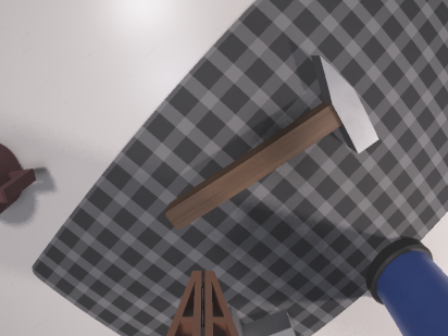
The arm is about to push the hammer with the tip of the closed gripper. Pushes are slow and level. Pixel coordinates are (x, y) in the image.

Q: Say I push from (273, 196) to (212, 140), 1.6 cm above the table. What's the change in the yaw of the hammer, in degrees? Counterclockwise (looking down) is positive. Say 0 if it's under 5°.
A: -28
